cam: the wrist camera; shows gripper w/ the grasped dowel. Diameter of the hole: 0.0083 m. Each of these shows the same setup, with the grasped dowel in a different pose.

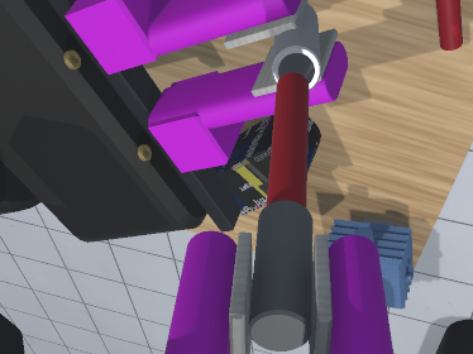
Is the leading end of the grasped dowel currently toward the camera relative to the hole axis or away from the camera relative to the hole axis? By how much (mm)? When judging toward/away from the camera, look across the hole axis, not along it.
away, 2 mm
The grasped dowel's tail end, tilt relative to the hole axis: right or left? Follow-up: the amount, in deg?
left, 1°
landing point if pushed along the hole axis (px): (292, 80)
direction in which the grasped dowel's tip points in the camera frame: [0.05, -0.74, 0.68]
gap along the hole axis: 4 mm

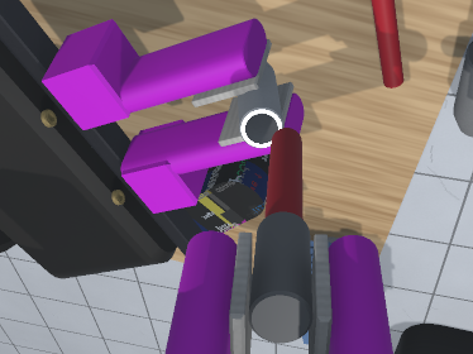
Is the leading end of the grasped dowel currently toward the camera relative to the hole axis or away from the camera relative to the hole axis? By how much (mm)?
toward, 1 mm
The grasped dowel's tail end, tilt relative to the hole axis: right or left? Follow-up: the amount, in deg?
left, 4°
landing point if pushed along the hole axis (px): (282, 120)
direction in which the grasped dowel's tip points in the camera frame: [0.03, -0.56, 0.83]
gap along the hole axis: 12 mm

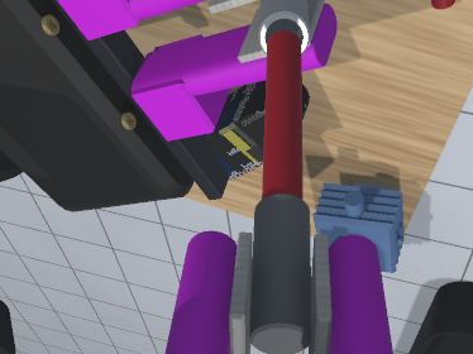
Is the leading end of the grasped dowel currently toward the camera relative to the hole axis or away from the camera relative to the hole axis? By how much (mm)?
0 mm
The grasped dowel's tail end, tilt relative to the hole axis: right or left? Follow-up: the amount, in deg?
left, 1°
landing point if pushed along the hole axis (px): (284, 35)
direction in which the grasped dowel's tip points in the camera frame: [0.02, -0.84, 0.54]
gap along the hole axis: 5 mm

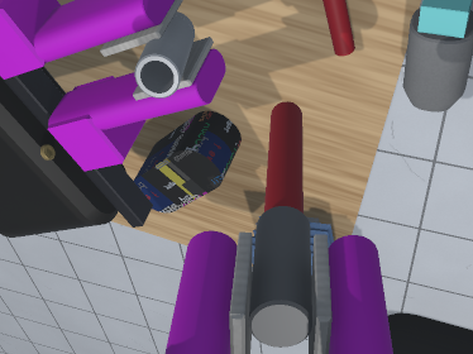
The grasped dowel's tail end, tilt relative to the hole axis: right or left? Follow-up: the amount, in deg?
0°
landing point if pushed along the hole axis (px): (287, 90)
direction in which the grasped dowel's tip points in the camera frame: [0.03, -0.65, 0.76]
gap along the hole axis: 15 mm

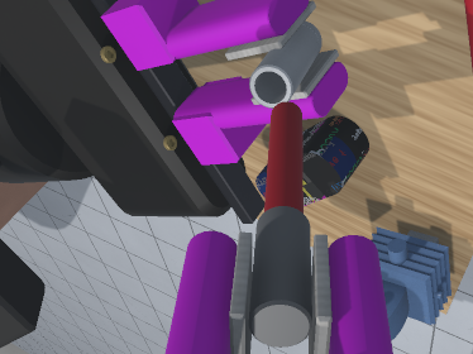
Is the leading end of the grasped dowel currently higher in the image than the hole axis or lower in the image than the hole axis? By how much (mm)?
0 mm
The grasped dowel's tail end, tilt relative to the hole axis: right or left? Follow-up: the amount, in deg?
right, 15°
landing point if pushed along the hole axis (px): (300, 93)
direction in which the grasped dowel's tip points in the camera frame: [0.03, -0.65, 0.76]
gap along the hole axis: 13 mm

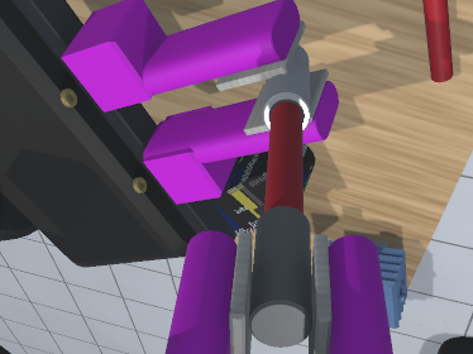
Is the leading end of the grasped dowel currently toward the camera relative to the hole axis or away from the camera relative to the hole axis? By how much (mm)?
0 mm
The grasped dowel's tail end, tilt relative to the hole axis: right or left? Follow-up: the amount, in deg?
0°
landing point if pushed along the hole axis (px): (286, 116)
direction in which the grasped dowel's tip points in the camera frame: [0.03, -0.65, 0.76]
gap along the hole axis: 0 mm

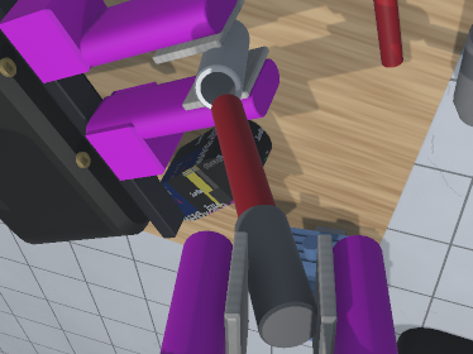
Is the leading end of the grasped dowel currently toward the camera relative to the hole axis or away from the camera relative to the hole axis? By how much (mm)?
away, 2 mm
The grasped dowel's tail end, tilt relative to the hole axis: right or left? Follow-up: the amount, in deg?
right, 12°
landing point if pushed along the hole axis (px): (228, 100)
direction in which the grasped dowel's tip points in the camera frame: [-0.18, -0.67, 0.72]
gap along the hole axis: 5 mm

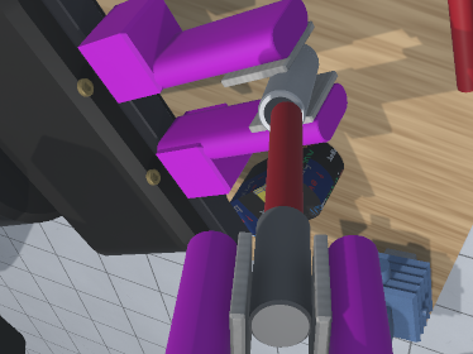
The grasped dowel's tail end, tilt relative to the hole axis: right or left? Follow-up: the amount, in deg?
right, 7°
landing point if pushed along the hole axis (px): (287, 115)
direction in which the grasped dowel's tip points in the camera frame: [0.03, -0.65, 0.76]
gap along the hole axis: 1 mm
